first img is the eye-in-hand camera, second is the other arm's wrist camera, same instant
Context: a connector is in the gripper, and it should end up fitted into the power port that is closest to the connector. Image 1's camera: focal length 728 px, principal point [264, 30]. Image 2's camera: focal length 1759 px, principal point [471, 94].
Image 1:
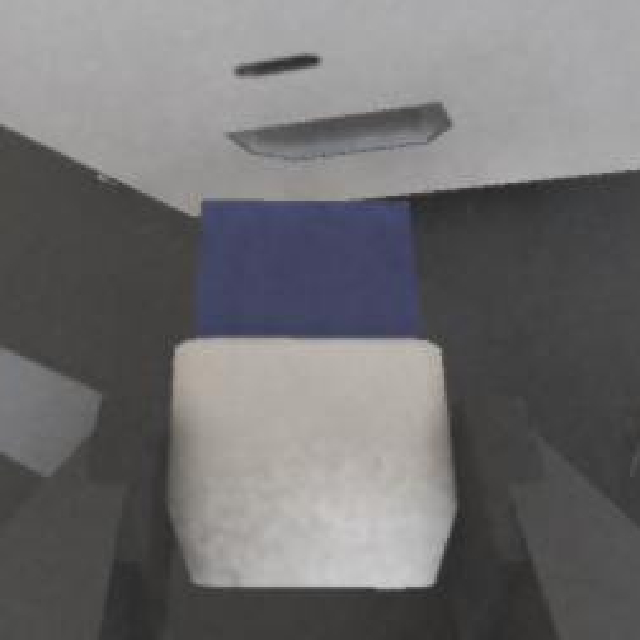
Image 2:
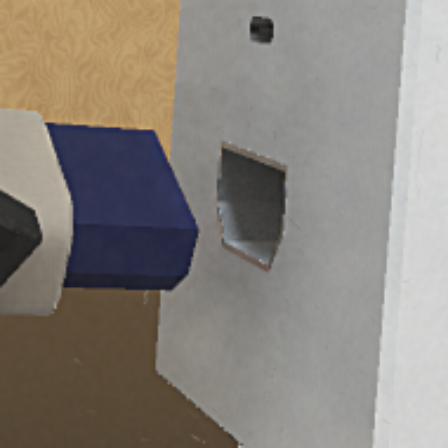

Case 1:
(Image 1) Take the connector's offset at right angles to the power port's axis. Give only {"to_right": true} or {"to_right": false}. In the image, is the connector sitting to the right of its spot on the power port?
{"to_right": false}

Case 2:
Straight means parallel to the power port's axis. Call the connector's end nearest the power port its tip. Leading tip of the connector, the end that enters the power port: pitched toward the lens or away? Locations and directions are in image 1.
Away

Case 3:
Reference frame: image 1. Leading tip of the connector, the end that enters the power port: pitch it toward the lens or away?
Toward the lens

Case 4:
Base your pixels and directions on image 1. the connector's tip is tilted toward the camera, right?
no

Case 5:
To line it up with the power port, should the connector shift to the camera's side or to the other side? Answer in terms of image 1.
the camera's side

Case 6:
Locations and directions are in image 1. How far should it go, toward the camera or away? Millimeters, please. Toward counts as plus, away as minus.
+4 mm
